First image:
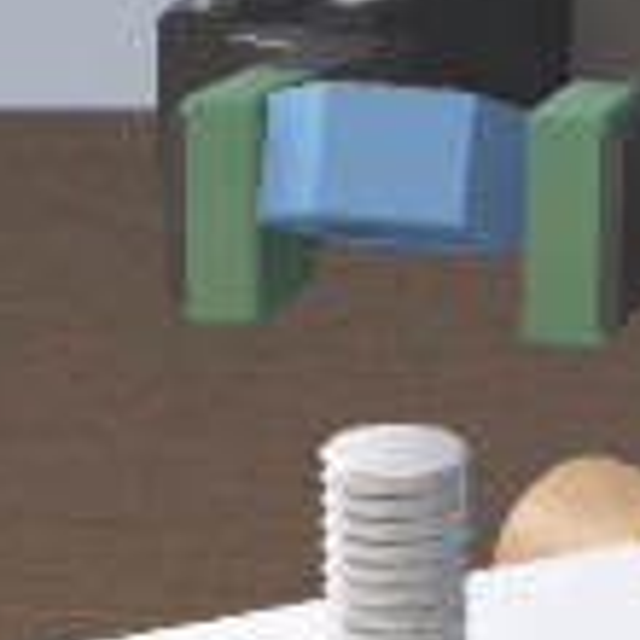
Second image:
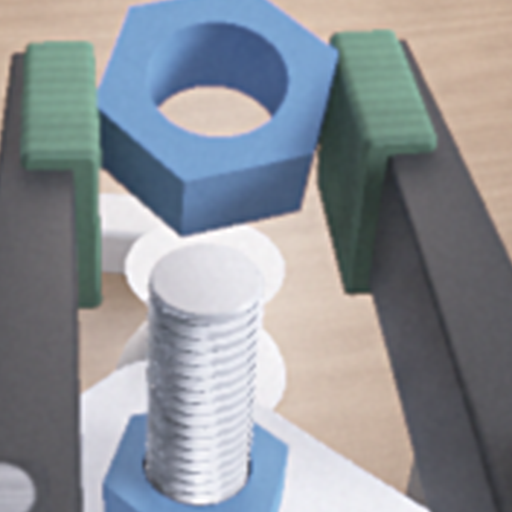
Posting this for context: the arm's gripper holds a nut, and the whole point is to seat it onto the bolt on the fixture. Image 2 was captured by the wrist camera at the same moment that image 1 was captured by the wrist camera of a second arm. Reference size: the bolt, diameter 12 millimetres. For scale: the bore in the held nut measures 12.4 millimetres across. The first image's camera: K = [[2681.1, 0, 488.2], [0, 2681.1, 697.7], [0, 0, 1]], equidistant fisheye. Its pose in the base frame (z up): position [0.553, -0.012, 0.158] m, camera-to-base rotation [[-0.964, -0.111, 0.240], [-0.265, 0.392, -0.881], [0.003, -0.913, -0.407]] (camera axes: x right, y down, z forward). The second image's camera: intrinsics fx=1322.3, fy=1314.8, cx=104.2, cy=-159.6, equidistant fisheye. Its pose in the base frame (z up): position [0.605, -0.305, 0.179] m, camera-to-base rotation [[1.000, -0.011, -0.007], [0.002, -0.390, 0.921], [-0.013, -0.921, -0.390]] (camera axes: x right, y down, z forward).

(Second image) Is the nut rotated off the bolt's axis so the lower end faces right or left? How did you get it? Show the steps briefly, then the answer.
Lower end at (212, 141)
10 mm back along its center line: (217, 78)
If it were straight, that would be at (215, 50)
The difference has a component of 3.4 px right
At about 11.39 px/mm, that's 3.4 / 11.39 = 0.3 mm
Its rear end leans asin(0.3 / 10) = 2° that way, so its lower end points left
Final answer: Left
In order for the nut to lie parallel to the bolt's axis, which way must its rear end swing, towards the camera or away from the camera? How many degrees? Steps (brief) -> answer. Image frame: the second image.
If it were straight, the nut would be seen about 54° from end-on
It's seen about 33° from end-on
Its rear end leans 54 - 33 = 21° towards the camera, so its lower end points away from the camera
Final answer: 21 degrees away
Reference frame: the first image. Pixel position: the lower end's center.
(394, 234)
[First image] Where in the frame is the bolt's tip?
(395, 445)
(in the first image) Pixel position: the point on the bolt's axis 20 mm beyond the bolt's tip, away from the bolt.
(393, 201)
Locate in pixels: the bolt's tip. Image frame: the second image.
(206, 277)
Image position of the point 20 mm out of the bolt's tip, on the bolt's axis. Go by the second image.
(212, 116)
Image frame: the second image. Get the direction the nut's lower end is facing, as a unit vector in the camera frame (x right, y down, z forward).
[0.01, 0.72, 0.69]
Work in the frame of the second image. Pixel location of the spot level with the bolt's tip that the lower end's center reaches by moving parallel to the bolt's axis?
(206, 278)
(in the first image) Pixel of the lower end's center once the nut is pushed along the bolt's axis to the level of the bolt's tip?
(396, 444)
